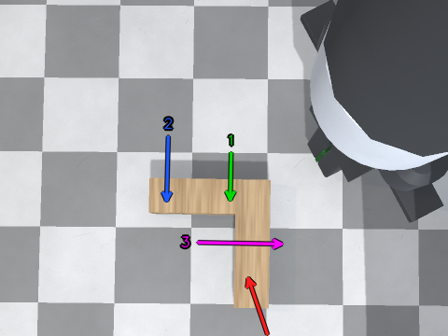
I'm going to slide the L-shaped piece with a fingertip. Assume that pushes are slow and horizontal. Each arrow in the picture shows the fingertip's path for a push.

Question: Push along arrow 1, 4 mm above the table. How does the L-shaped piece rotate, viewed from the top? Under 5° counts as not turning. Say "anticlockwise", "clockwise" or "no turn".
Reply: no turn
